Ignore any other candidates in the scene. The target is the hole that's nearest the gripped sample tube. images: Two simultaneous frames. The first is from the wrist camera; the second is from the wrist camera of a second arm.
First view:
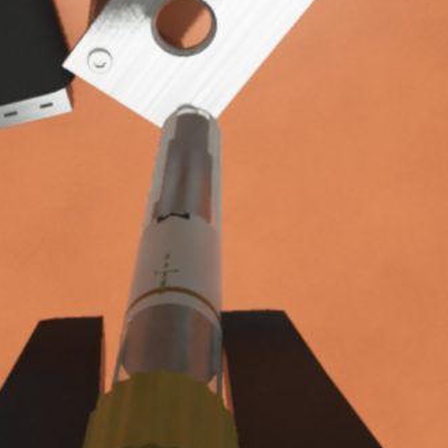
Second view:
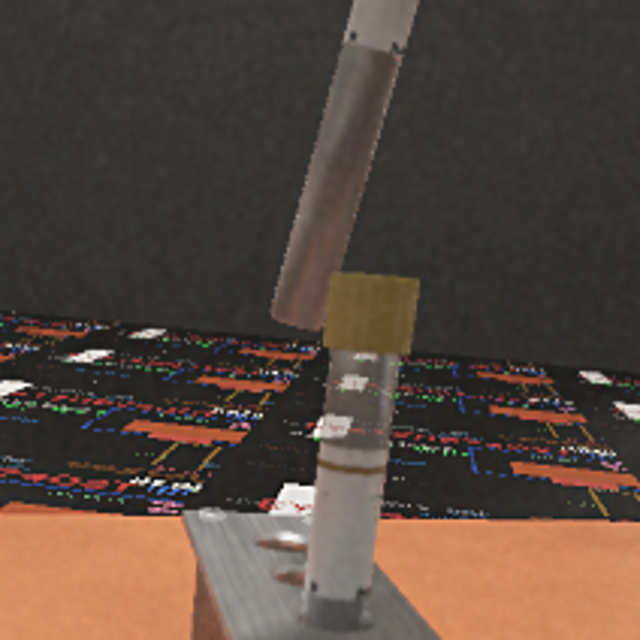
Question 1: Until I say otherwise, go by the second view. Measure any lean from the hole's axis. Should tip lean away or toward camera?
toward

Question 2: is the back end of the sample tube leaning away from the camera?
no
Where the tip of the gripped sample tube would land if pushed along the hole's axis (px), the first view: (180, 41)
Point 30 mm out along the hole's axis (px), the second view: (300, 385)
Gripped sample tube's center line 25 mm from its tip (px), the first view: (185, 188)
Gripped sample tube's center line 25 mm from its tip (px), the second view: (335, 182)

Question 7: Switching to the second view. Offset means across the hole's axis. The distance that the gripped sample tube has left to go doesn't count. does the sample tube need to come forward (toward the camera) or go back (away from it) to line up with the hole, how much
forward, 3 mm

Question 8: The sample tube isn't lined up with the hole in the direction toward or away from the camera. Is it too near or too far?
Too far
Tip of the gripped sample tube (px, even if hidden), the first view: (191, 134)
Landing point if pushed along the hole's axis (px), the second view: (274, 537)
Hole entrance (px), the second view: (284, 541)

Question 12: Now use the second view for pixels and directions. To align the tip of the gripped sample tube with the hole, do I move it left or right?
Right
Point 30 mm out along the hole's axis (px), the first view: (191, 88)

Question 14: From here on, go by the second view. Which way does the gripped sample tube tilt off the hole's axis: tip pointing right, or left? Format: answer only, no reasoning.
Left

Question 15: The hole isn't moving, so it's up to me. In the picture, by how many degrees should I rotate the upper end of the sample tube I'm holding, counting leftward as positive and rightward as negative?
10.2°
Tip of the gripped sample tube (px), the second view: (295, 323)
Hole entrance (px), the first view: (184, 26)

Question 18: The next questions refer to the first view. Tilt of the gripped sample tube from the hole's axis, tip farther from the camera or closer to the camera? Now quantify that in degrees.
10.0° farther
